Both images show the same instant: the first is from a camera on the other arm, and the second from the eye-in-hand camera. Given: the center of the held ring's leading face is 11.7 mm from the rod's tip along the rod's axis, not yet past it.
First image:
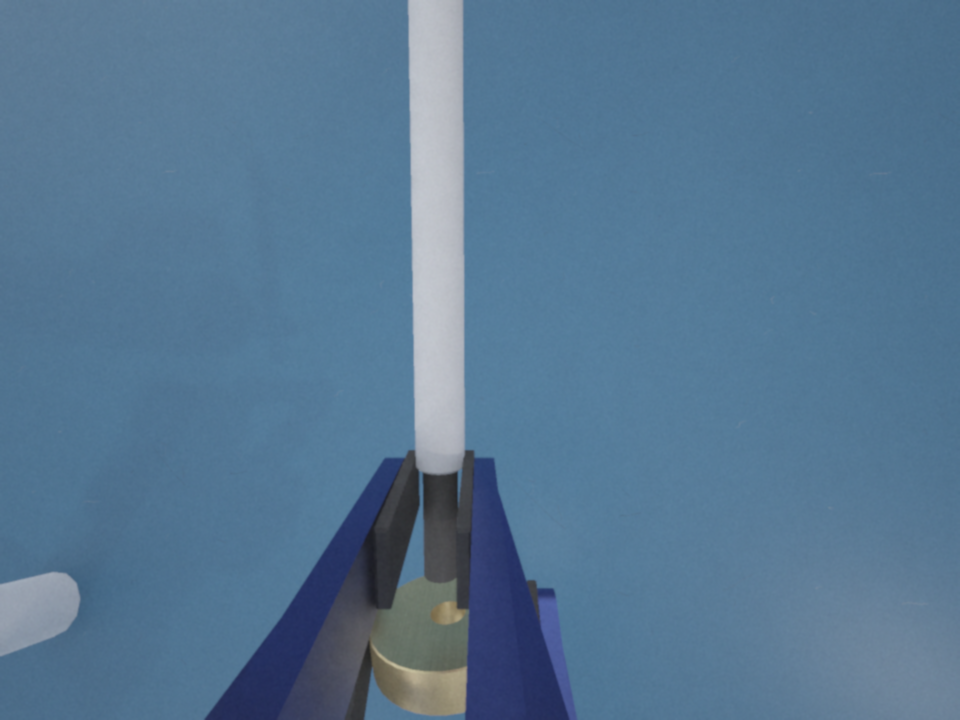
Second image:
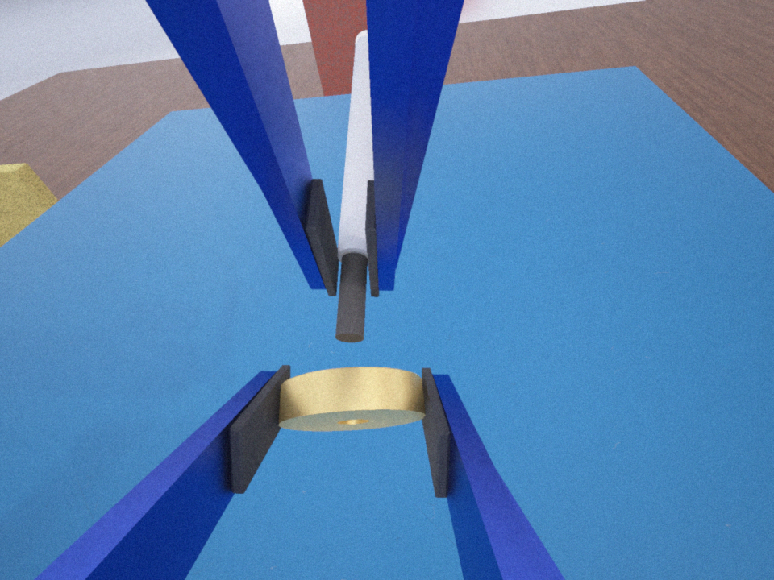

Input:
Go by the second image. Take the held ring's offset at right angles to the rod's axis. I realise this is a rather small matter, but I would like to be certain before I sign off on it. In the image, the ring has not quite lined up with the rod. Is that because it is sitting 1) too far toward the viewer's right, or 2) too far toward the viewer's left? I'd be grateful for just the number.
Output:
1
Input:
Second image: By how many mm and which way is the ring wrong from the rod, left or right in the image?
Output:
1.5 mm right
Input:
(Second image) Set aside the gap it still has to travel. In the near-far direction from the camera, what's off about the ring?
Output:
It's too far from the camera.
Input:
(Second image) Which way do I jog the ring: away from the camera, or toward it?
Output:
toward
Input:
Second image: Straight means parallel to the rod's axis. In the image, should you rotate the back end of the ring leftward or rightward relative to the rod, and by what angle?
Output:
Leftward, 5°
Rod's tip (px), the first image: (441, 573)
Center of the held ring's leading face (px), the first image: (447, 612)
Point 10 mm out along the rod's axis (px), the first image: (441, 615)
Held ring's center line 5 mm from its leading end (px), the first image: (450, 632)
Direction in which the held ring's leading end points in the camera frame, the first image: [-0.09, -0.99, -0.12]
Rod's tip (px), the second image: (349, 338)
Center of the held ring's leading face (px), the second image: (352, 384)
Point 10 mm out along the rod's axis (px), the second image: (347, 375)
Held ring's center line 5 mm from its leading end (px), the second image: (353, 404)
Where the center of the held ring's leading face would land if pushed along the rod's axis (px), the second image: (354, 342)
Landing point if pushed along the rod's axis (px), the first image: (447, 565)
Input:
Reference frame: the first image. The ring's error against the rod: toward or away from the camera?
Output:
Away
